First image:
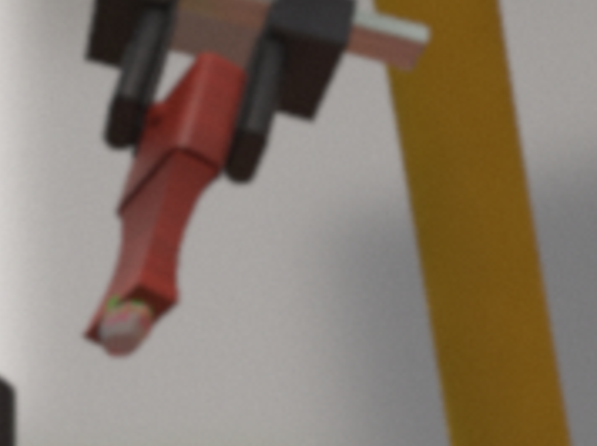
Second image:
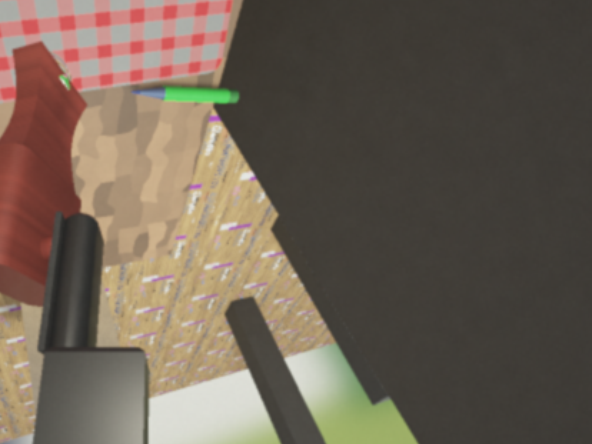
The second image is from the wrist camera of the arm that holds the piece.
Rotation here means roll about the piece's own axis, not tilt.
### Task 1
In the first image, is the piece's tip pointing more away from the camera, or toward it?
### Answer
Toward

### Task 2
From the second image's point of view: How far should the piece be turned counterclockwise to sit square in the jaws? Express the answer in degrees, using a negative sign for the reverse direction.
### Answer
-17.9

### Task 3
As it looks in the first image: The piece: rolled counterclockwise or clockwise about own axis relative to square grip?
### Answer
Clockwise

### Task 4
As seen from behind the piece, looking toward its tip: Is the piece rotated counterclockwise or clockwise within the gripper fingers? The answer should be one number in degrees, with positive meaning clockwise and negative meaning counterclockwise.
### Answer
-17.9

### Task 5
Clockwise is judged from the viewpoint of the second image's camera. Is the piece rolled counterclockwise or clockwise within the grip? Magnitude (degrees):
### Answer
Counterclockwise, 17.9°
